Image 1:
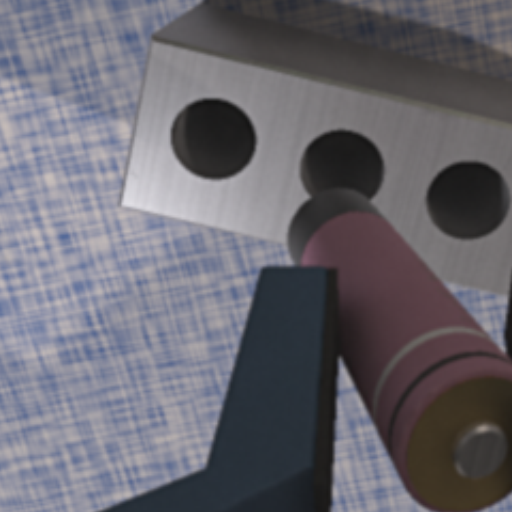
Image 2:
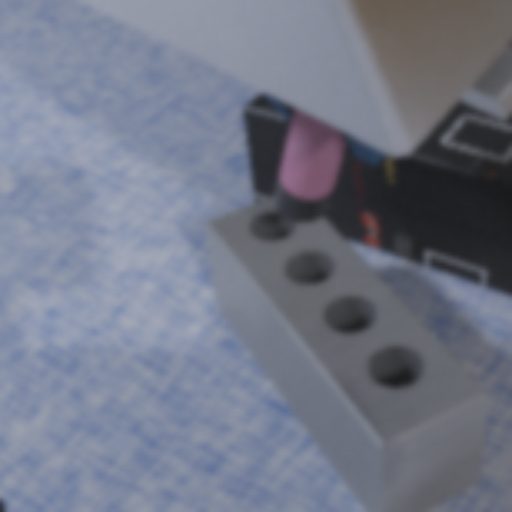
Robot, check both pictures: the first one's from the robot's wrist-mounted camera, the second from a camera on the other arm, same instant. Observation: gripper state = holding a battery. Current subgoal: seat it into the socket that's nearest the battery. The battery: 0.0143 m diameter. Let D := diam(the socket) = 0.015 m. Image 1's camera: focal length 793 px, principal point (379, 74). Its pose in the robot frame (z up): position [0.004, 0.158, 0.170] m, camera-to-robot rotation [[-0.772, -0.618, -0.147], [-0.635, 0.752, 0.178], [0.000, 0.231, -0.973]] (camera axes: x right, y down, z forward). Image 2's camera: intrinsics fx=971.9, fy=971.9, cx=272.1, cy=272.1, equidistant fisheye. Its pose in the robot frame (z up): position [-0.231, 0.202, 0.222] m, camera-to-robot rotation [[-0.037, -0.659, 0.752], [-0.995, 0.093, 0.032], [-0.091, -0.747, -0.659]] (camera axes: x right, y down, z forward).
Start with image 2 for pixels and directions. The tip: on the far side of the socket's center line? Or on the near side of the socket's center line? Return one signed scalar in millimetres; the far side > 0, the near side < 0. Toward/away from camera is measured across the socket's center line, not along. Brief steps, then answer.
Image 2: tip at (300, 204), socket at (309, 267)
Image 1: tip at (334, 234), socket at (342, 170)
Let g be the gap along the axis, d the offset away from image 2's camera, and s the offset to the right in image 2
s ≈ -1.0 mm
In image 2 it looks 17.2 mm out along the axis: 0.75 g + 0.66 d = 17.2
In image 1 it looks 0.1 mm across the axis (right is positive): -0.85 d + 0.53 s = 0.1
Solving: g = 23.6 mm, d = -0.7 mm
Answer: -0.7
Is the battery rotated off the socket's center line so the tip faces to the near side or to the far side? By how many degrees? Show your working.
If it were straight, the battery would be seen about 53° from end-on
It's seen about 42° from end-on
Its rear end leans 53 - 42 = 11° to the near side, so its tip points to the far side
Answer: far side, 11 degrees
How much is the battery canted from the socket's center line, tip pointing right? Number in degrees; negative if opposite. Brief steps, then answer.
Tip at (300, 204)
20 mm back along its center line: (313, 153)
If it were straight, that would be at (295, 142)
The difference has a component of 17.5 px right
At about 3.9 px/mm, that's 17.5 / 3.9 = 4.5 mm
Its rear end leans asin(4.5 / 20) = 13° that way, so its tip points left
Answer: -13
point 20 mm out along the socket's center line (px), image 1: (335, 216)
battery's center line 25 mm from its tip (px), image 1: (387, 313)
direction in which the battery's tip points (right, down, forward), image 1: [-0.30, -0.18, 0.94]
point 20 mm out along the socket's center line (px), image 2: (305, 212)
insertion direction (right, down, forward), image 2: [0.09, 0.75, 0.66]
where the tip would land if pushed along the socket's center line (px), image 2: (306, 269)
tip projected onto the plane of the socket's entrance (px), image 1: (341, 176)
